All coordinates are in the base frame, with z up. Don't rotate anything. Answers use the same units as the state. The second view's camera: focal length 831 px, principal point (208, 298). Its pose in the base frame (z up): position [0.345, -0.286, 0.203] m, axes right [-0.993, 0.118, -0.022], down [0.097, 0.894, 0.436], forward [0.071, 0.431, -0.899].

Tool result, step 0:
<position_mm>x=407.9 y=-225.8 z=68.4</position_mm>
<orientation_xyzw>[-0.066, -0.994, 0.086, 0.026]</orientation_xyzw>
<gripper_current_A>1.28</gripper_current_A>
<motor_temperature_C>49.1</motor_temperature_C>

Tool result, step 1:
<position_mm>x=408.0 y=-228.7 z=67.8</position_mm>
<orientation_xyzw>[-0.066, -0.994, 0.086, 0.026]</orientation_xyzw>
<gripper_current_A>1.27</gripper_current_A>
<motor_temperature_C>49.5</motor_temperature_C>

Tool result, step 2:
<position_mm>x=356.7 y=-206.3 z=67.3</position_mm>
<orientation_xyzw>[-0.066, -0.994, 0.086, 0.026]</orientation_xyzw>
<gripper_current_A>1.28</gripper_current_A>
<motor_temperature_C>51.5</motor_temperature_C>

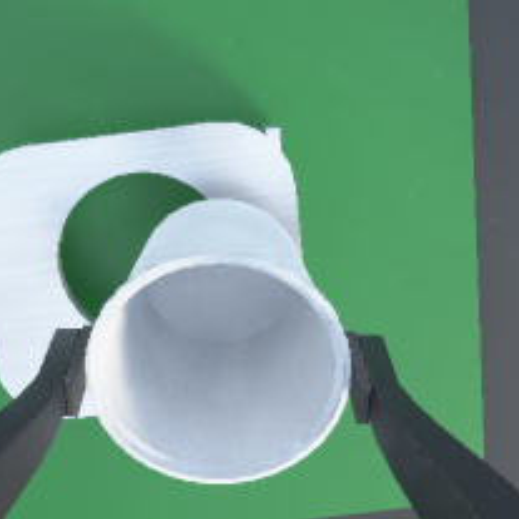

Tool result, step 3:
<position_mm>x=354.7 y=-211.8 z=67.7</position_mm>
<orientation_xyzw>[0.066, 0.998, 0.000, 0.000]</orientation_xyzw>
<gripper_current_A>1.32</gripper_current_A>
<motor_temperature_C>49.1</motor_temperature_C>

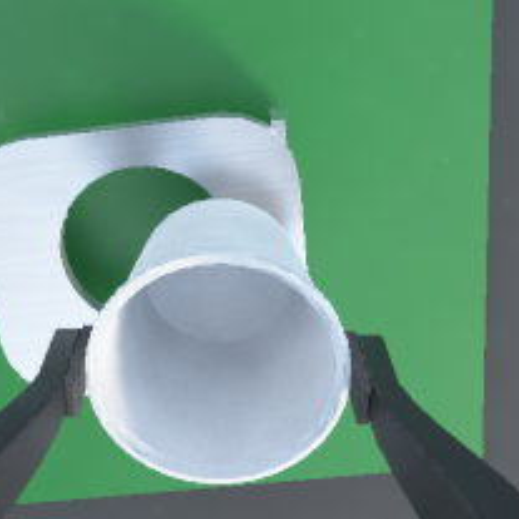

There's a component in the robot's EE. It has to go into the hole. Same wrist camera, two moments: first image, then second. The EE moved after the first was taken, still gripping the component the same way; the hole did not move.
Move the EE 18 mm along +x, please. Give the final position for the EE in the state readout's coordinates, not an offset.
x=372.7 y=-211.8 z=67.7

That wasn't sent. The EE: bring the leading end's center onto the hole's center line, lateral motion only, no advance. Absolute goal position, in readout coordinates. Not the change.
x=371.8 y=-214.7 z=67.7
